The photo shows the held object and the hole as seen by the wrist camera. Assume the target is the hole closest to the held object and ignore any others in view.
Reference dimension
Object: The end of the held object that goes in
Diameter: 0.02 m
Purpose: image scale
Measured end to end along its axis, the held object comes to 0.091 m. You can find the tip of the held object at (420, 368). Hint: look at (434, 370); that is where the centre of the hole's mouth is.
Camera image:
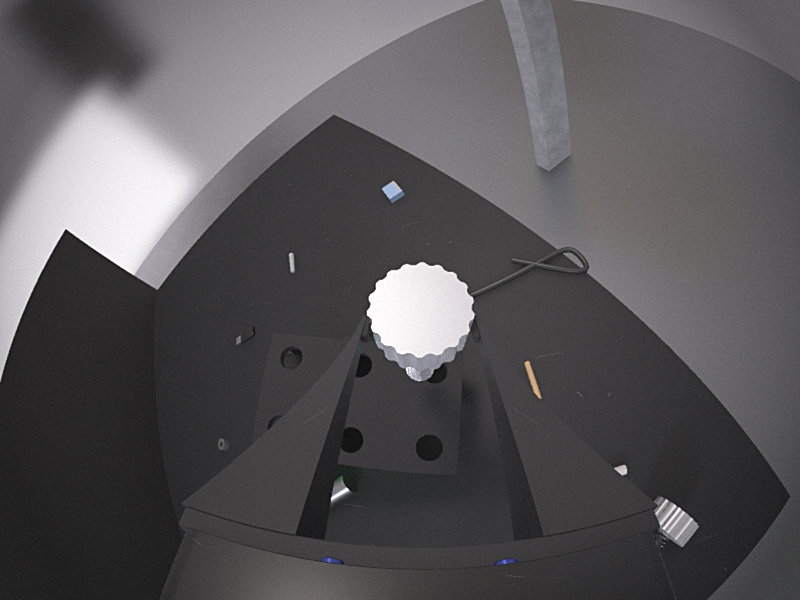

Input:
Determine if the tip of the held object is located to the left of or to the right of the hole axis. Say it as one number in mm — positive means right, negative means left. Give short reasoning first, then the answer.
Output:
Tip at (420, 368), hole at (434, 370)
Gap along the axis ≈ 28.7 mm
Pushed straight in, it lands at (420, 377)
Its miss has a component of 14.3 px left
Scale that way ≈ 1.27 px/mm
Offset = 14.3 / 1.27 = 11.3 mm
Answer: -11.3
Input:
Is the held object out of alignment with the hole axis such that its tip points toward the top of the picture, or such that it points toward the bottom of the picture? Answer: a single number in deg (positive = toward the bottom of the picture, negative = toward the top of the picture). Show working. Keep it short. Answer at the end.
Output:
Tip at (420, 368)
50 mm back along its center line: (420, 341)
If it were straight, that would be at (419, 345)
The difference has a component of 4.1 px toward the top of the picture
At about 1.69 px/mm, that's 4.1 / 1.69 = 2.4 mm
Its back end leans asin(2.4 / 50) = 3° that way, so its tip points toward the bottom of the picture
Answer: +3
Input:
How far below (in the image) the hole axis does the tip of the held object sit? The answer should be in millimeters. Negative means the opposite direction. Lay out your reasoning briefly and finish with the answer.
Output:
Tip at (420, 368), hole at (434, 370)
Gap along the axis ≈ 28.7 mm
Pushed straight in, it lands at (420, 377)
Its miss has a component of 6.3 px toward the bottom of the picture
Scale that way ≈ 1.22 px/mm
Offset = 6.3 / 1.22 = 5.2 mm
Answer: +5.2
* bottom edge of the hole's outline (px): (434, 383)
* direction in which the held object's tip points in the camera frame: [0.01, 0.48, 0.88]
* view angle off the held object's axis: 17°
